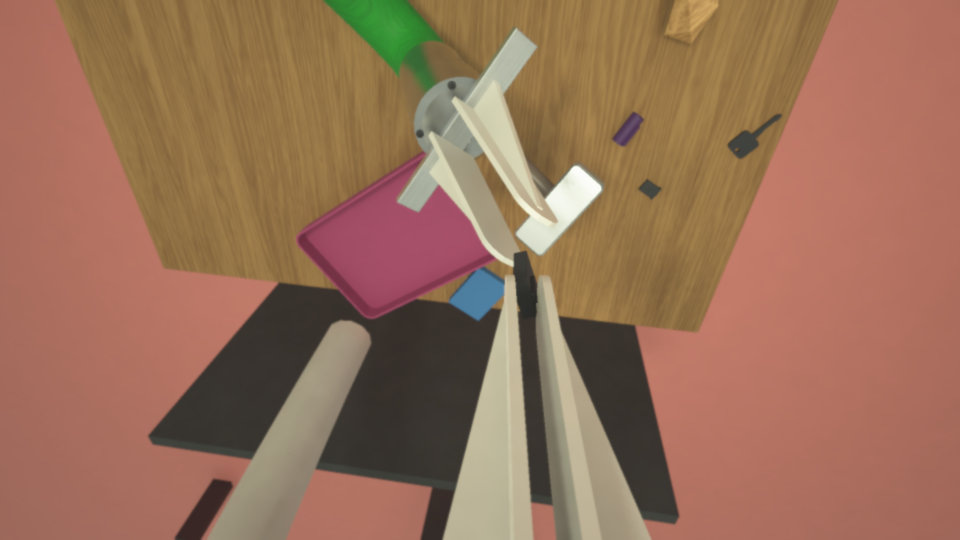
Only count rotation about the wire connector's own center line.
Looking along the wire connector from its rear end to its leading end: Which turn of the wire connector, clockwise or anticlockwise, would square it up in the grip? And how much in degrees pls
18 deg clockwise
